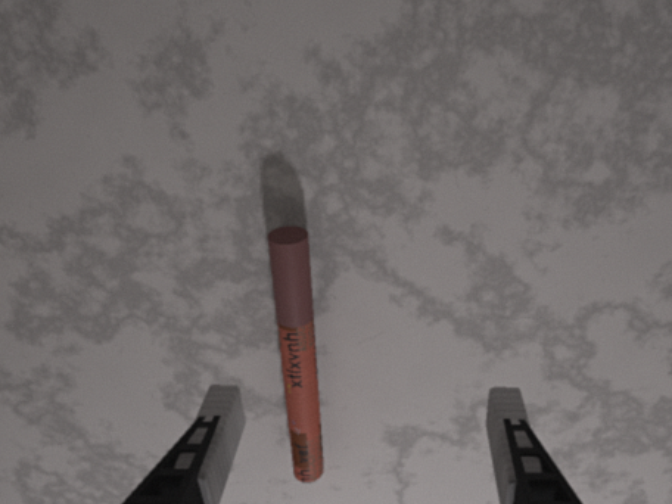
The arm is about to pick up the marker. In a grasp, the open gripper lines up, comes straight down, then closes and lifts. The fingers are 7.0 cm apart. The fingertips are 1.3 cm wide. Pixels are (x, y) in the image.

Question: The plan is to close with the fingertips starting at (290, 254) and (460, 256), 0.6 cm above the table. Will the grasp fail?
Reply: Yes.
